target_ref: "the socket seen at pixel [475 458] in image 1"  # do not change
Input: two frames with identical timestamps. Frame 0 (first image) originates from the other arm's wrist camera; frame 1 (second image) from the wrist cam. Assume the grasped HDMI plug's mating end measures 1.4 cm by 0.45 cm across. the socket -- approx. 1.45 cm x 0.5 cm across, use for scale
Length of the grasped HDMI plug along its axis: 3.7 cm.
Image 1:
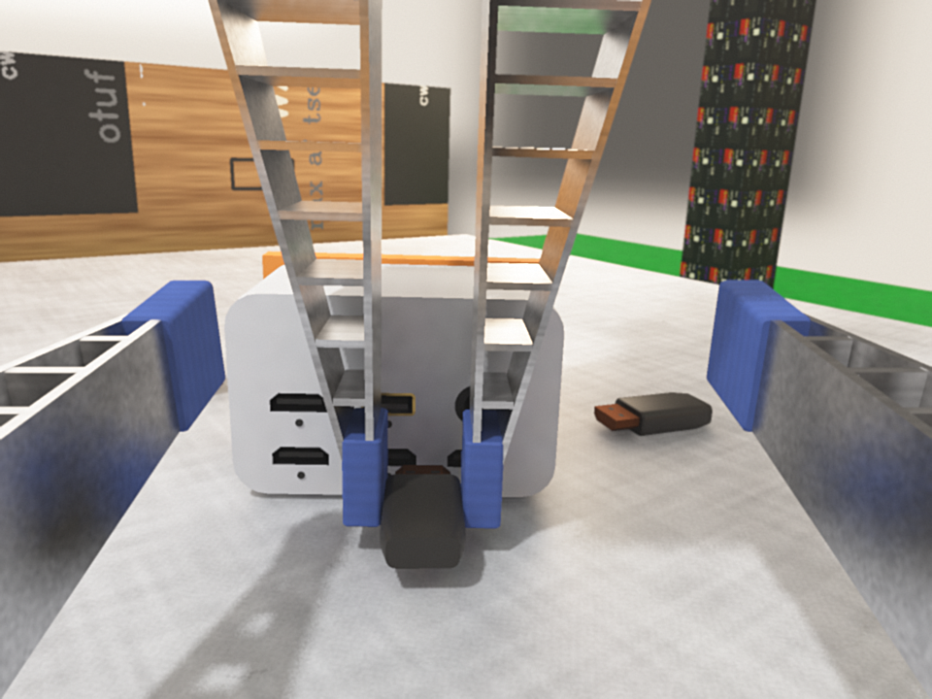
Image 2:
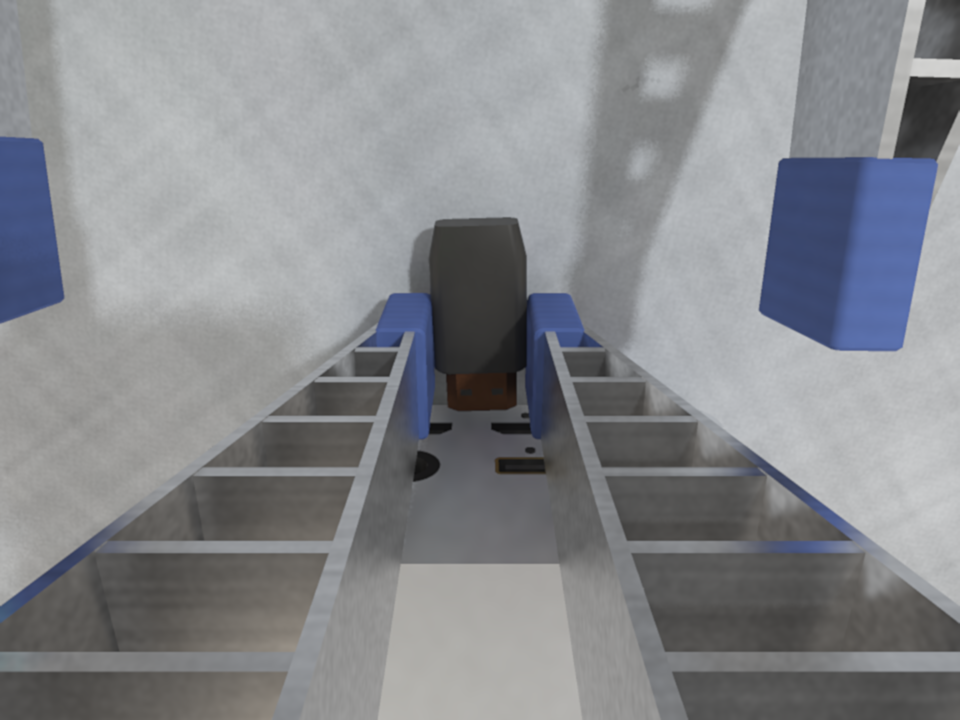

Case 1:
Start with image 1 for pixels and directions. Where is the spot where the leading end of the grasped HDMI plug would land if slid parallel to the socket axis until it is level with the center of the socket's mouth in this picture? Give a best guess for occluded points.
(423, 466)
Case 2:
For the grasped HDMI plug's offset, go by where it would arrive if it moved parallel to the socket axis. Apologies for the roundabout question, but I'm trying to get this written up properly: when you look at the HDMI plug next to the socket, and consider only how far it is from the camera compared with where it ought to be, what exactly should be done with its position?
Move it closer to the camera
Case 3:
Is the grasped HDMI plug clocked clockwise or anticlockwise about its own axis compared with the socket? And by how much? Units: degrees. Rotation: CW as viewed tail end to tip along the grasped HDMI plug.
0 degrees
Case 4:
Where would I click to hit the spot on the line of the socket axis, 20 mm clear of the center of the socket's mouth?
(478, 495)
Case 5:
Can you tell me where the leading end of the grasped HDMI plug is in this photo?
(422, 472)
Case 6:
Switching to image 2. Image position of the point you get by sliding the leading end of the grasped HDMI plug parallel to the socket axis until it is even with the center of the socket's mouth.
(482, 422)
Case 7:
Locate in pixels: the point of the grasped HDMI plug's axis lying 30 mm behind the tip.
(477, 261)
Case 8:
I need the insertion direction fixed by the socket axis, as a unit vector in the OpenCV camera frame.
[0.00, 0.93, 0.38]
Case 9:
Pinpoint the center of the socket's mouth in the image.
(415, 428)
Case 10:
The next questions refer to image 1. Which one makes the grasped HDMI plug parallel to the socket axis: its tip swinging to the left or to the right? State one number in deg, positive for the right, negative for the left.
2
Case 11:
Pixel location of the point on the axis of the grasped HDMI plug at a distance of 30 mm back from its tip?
(422, 534)
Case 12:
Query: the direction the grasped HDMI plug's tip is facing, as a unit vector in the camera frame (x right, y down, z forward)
[-0.06, -0.28, 0.96]
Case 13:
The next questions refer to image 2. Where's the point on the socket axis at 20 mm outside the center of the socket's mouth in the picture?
(412, 334)
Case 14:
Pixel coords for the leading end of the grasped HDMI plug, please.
(482, 406)
